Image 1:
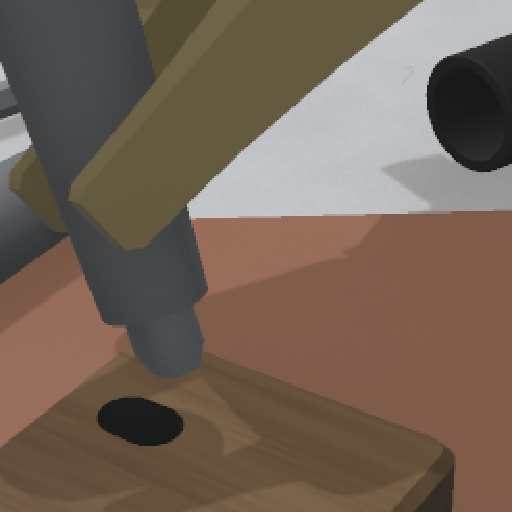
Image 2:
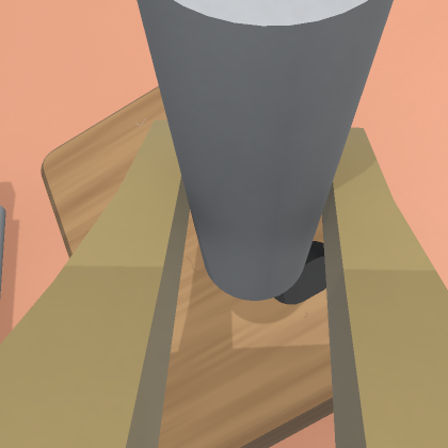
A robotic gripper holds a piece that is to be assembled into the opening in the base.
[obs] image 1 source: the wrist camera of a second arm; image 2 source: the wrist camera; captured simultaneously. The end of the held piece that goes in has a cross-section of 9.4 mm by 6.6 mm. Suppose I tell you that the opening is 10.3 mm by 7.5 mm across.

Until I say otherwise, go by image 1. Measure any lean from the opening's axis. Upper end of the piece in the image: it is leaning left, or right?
left
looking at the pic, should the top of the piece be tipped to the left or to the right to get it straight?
right
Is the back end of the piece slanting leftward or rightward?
It slants leftward.
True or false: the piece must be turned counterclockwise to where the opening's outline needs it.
True
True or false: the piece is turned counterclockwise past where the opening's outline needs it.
False
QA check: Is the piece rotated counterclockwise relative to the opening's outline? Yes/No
No
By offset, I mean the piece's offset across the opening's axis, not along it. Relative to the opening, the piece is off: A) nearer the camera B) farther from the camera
A
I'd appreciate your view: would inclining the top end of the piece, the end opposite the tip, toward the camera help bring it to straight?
Yes
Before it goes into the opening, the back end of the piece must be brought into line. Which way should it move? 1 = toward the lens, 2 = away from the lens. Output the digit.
1
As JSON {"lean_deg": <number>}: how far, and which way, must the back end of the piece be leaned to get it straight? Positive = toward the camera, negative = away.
{"lean_deg": 16}
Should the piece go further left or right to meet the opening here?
left
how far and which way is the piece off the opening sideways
4 mm right
